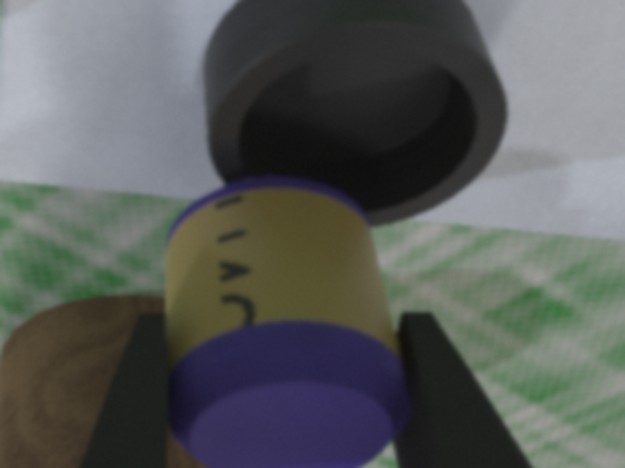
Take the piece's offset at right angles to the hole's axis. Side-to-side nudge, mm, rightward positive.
10.9 mm

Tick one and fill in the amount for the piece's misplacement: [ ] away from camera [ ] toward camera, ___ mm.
Away from camera, 12.8 mm

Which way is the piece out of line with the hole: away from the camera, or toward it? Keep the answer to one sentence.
It is out of line away from the camera.
